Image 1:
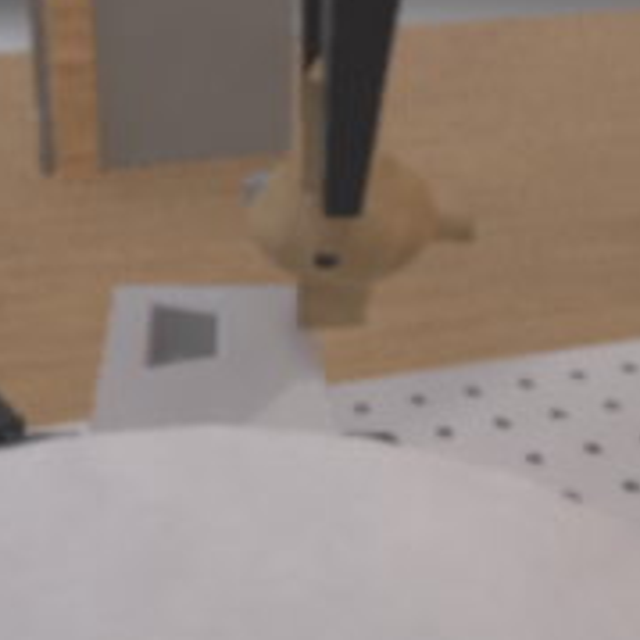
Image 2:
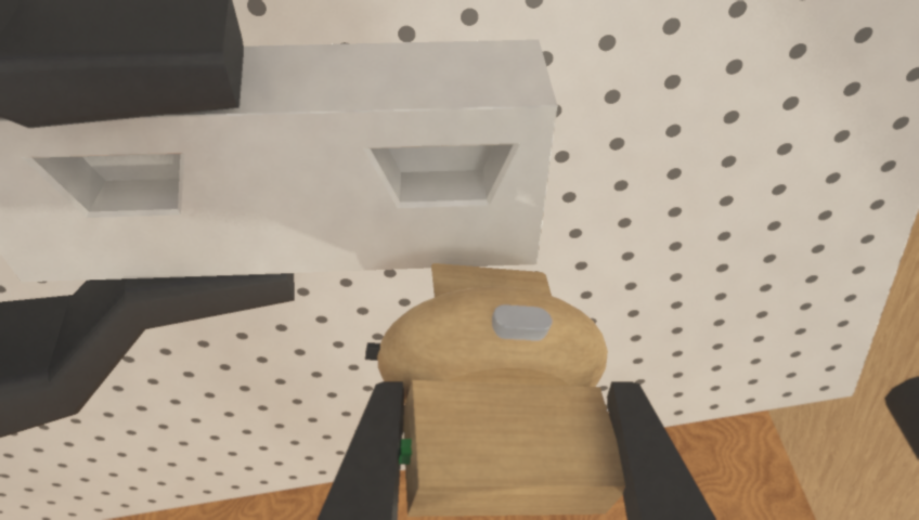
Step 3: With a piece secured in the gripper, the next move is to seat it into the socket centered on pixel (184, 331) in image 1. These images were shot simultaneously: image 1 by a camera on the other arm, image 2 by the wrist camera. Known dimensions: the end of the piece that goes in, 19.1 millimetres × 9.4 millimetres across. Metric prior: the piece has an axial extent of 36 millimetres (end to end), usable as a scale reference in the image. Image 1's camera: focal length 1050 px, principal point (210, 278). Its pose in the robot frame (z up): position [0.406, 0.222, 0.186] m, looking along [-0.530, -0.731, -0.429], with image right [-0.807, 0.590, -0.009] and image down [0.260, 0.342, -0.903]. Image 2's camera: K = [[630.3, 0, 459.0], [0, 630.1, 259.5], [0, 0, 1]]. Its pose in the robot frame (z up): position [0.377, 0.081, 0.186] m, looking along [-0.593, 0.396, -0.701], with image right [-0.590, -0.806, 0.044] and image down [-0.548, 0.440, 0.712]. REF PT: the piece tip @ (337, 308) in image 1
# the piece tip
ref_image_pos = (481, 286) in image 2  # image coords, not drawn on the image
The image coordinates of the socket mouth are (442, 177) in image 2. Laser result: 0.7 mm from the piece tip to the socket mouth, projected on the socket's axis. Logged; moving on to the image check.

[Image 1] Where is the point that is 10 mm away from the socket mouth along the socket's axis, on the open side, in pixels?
(183, 268)
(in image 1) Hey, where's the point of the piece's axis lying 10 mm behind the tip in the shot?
(340, 244)
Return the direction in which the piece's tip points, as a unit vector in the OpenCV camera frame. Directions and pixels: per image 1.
[0.00, 0.93, 0.37]
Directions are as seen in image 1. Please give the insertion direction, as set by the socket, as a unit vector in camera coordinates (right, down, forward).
[0.00, 0.90, 0.43]
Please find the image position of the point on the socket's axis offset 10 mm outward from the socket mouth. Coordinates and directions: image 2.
(445, 226)
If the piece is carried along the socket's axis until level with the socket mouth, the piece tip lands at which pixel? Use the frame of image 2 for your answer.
(481, 282)
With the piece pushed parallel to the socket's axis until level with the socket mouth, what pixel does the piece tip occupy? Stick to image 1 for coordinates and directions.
(337, 312)
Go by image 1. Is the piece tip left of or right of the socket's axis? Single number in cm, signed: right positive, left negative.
2.20
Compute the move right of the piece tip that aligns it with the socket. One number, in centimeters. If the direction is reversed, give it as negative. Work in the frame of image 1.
-2.20
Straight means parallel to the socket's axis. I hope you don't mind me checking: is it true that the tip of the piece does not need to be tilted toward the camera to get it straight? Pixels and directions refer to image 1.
Yes
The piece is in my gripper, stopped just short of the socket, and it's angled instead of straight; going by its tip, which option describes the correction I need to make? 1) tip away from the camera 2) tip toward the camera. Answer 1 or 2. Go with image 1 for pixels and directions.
1
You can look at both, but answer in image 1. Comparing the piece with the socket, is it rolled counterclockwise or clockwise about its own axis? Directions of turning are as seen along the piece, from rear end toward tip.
clockwise
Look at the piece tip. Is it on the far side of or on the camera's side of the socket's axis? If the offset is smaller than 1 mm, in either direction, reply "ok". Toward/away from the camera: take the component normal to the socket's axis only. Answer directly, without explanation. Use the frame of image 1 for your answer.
far side
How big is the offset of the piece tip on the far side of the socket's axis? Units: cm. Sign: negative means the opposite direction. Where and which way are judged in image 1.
0.72
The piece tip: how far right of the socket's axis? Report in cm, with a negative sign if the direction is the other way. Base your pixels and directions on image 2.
0.47
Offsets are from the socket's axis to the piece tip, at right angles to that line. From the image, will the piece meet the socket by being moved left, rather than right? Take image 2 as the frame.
Yes
